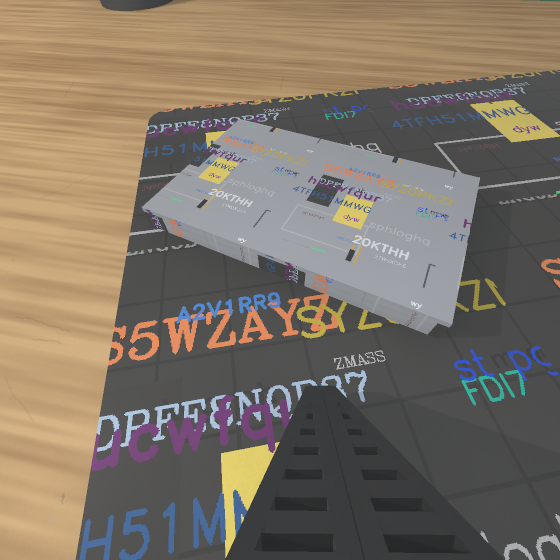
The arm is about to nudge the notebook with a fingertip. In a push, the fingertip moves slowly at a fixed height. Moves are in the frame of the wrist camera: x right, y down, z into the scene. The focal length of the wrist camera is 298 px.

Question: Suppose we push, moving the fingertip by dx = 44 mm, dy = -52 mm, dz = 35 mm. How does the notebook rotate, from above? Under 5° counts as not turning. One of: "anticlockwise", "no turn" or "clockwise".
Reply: anticlockwise
